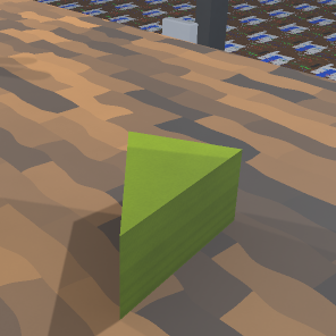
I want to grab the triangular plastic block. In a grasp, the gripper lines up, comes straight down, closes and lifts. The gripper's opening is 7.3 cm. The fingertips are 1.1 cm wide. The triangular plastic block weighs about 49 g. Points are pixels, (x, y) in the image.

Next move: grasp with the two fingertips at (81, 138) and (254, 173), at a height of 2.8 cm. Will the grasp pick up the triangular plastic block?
Yes
